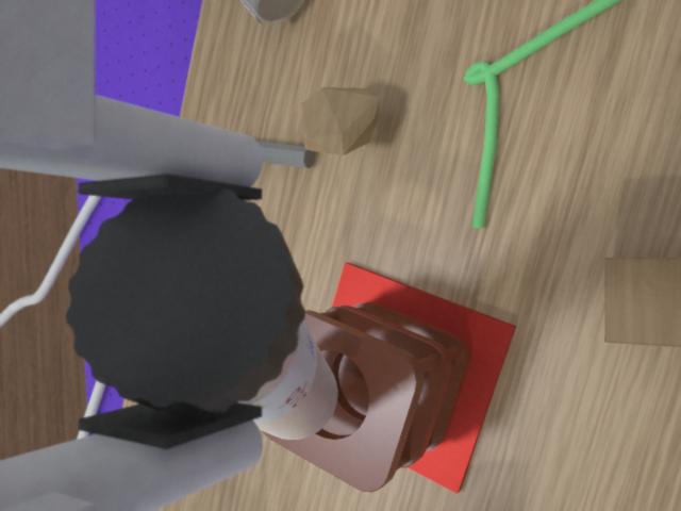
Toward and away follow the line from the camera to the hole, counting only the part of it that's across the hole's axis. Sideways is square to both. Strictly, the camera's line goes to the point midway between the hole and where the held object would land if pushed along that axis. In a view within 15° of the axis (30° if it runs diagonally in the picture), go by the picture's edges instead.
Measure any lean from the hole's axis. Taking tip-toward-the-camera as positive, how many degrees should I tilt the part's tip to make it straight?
29 degrees
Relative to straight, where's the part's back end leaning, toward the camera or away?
It's leaning toward the camera.
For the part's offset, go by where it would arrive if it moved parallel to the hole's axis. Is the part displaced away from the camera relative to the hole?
Yes
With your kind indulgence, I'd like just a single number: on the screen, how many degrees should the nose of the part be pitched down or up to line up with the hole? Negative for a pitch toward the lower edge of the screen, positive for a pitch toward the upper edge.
+10°
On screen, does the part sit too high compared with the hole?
Yes
